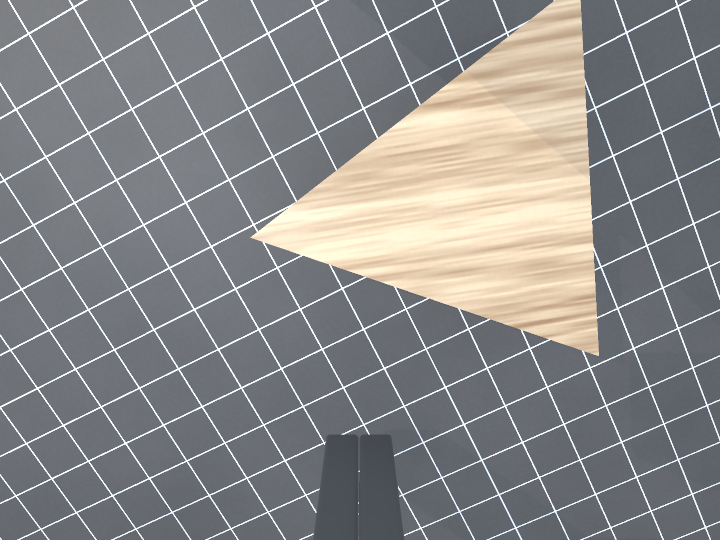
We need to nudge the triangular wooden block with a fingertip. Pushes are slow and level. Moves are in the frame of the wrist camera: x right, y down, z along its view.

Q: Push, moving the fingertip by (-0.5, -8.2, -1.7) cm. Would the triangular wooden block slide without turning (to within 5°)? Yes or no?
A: No

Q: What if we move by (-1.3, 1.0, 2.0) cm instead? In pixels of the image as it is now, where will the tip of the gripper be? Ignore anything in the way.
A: (314, 465)
